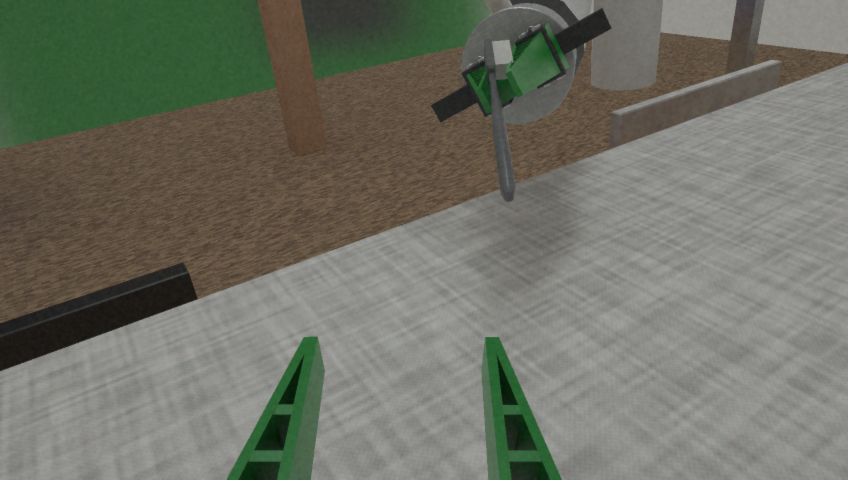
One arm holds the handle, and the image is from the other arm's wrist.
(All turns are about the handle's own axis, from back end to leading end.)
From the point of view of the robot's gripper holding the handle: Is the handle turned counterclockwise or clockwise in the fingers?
counterclockwise

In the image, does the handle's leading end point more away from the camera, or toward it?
toward

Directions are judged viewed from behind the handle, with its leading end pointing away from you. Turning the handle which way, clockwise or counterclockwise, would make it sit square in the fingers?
clockwise
